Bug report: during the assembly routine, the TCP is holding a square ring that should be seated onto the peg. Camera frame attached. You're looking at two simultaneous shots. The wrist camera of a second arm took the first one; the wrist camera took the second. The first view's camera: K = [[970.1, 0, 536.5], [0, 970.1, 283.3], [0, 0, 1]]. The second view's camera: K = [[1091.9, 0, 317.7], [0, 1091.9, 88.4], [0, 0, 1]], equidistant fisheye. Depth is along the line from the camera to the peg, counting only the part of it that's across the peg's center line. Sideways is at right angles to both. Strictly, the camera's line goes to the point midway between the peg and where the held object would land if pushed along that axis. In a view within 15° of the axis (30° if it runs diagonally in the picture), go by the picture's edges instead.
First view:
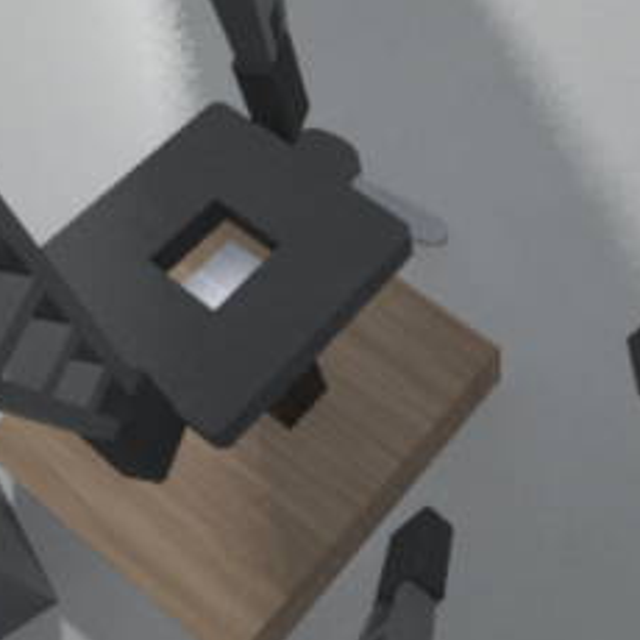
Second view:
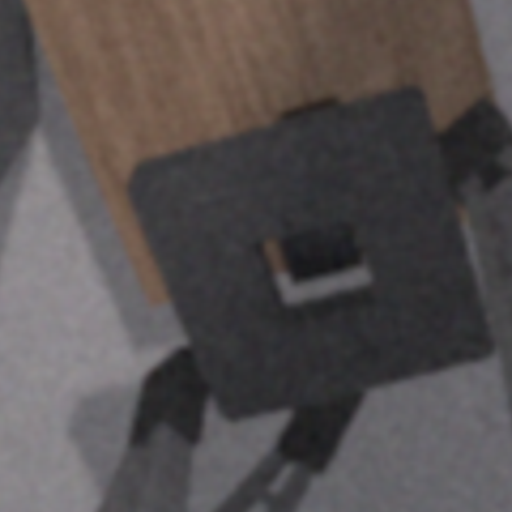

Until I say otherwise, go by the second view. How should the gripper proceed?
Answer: It's lined up and straight, so push it straight on.

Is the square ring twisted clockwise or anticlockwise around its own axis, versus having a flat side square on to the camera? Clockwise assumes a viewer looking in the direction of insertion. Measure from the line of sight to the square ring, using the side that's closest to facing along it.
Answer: anticlockwise

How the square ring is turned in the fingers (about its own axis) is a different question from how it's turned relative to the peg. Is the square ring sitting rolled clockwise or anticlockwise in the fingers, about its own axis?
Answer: clockwise
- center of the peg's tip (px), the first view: [230, 281]
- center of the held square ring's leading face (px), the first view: [225, 272]
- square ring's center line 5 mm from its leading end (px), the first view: [217, 257]
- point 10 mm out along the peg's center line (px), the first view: [214, 251]
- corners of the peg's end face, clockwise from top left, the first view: [179, 287], [230, 239], [280, 275], [230, 325]
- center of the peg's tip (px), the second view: [317, 245]
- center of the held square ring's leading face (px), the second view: [317, 253]
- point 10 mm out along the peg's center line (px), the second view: [317, 275]
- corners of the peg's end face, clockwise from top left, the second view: [269, 222], [343, 202], [364, 267], [292, 286]
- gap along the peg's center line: 2.9 mm
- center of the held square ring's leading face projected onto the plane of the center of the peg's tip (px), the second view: [317, 244]
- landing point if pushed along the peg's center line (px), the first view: [230, 280]
